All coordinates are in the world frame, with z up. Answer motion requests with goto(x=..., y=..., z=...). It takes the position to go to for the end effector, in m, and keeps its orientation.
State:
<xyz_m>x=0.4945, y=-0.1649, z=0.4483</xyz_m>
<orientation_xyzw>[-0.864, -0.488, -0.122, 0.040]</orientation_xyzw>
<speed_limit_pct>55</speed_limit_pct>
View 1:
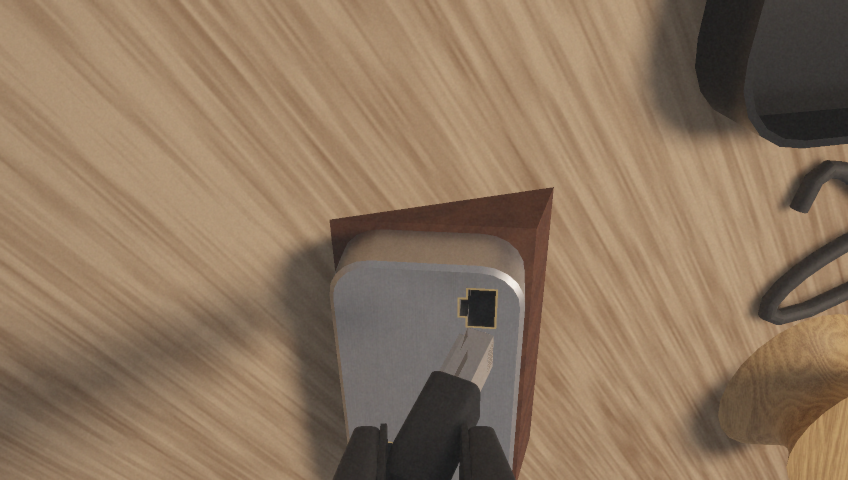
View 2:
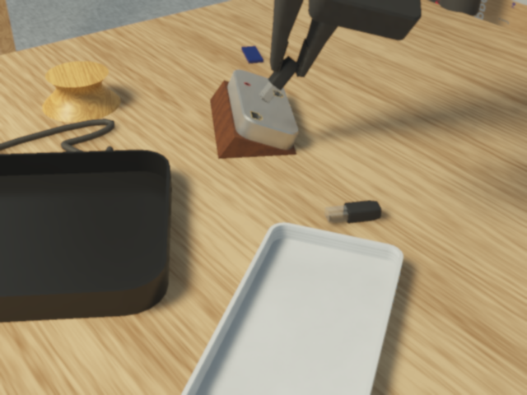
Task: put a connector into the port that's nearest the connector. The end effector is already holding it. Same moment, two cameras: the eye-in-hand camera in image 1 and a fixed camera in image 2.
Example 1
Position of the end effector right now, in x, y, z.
x=0.4945, y=-0.1649, z=0.4483
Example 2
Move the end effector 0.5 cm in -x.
goto(x=0.4895, y=-0.1649, z=0.4483)
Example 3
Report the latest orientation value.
[-0.864, -0.488, -0.122, 0.040]
